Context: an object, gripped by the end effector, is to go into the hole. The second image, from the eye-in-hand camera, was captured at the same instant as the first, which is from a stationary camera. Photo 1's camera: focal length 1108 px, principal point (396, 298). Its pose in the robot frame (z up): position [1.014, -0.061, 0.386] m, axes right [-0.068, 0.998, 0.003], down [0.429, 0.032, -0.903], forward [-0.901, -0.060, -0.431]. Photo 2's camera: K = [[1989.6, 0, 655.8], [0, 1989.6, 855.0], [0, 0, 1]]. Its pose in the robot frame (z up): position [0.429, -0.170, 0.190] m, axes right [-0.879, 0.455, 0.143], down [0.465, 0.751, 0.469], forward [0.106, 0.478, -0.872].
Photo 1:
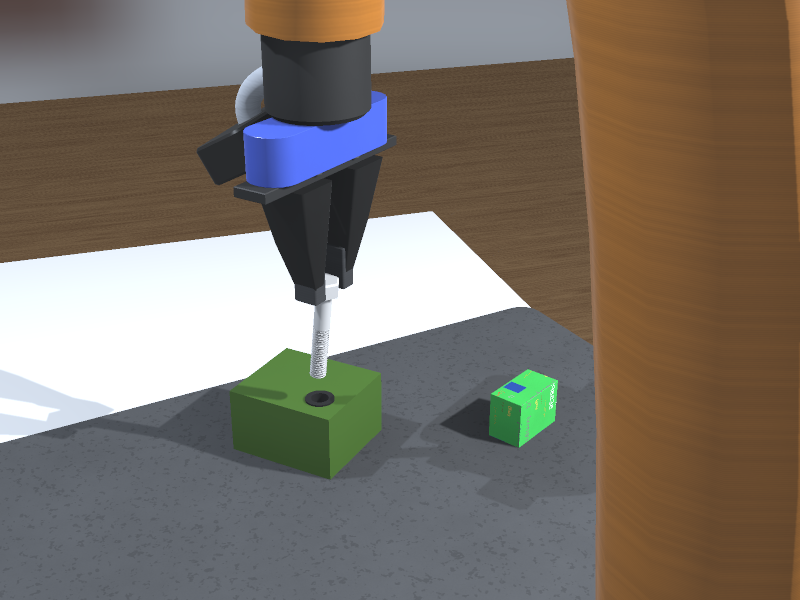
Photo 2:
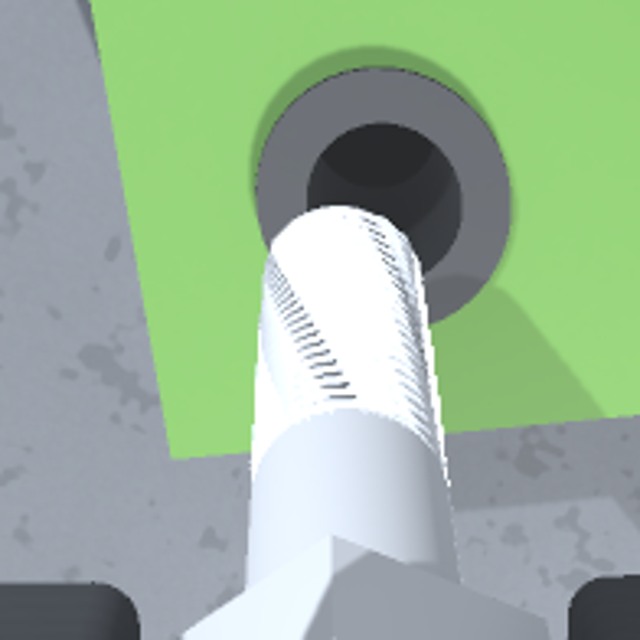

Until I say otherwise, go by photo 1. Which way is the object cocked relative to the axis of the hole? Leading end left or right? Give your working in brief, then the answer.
Leading end at (317, 374)
50 mm back along its center line: (323, 301)
If it were straight, that would be at (315, 298)
The difference has a component of 8.0 px right
At about 1.74 px/mm, that's 8.0 / 1.74 = 4.6 mm
Its back end leans asin(4.6 / 50) = 5° that way, so its leading end points left
Final answer: Left
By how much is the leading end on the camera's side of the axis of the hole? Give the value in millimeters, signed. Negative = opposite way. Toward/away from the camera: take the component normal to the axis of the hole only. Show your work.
Leading end at (317, 374), hole at (319, 397)
Gap along the axis ≈ 18.1 mm
Pushed straight in, it lands at (318, 400)
Its miss has a component of 2.9 px towards the camera
Scale that way ≈ 0.85 px/mm
Offset = 2.9 / 0.85 = 3.4 mm
Final answer: 3.4
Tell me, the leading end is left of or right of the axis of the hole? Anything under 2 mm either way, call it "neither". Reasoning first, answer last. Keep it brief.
Leading end at (317, 374), hole at (319, 397)
Gap along the axis ≈ 18.1 mm
Pushed straight in, it lands at (318, 400)
Its miss has a component of 1.2 px left
Scale that way ≈ 1.66 px/mm
Offset = 1.2 / 1.66 = 0.7 mm
Final answer: neither
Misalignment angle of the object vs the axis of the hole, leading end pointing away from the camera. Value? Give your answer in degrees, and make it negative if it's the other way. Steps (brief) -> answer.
If it were straight, the object would be seen about 61° from end-on
It's seen about 57° from end-on
Its back end leans 61 - 57 = 4° towards the camera, so its leading end points away from the camera
Final answer: 4
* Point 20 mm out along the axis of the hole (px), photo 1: (318, 368)
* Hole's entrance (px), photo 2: (385, 204)
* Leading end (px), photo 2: (342, 281)
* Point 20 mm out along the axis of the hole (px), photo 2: (392, 264)
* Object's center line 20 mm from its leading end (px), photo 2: (347, 403)
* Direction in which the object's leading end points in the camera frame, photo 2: [-0.14, -0.57, 0.81]
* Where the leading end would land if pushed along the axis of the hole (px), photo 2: (340, 225)
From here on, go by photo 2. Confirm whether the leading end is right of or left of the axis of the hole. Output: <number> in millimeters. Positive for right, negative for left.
-3.2
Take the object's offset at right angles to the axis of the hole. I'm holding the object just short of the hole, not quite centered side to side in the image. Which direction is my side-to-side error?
Leftward.
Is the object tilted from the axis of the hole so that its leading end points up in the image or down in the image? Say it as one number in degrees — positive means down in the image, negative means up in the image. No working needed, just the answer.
-7
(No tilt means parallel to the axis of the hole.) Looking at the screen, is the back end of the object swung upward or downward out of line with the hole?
downward
